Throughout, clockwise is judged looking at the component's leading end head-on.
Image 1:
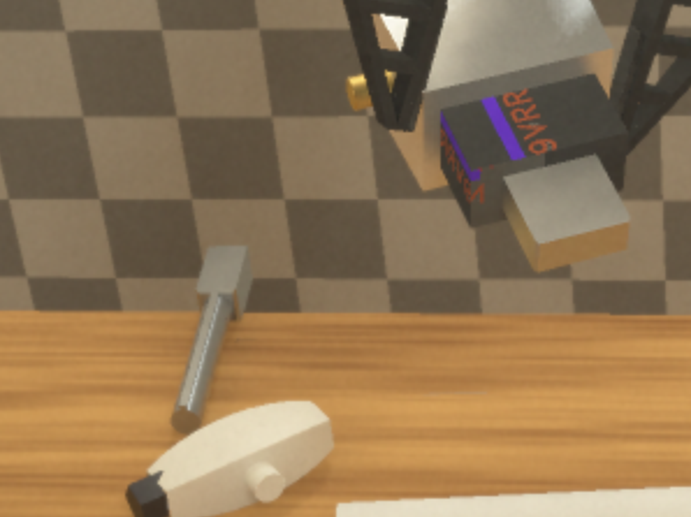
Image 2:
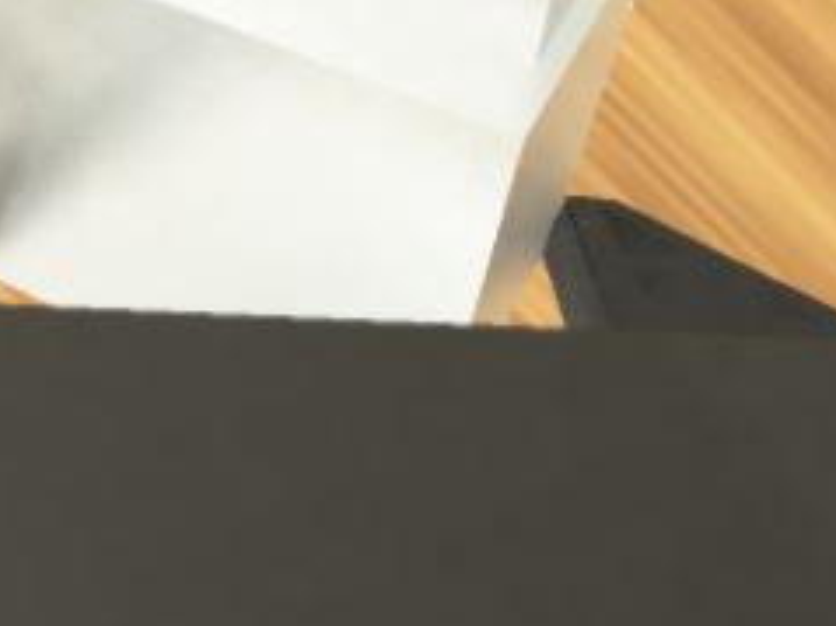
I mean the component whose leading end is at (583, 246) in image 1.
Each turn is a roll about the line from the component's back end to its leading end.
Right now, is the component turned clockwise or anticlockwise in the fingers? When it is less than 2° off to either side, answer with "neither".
Anticlockwise

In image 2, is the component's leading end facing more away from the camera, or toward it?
Away
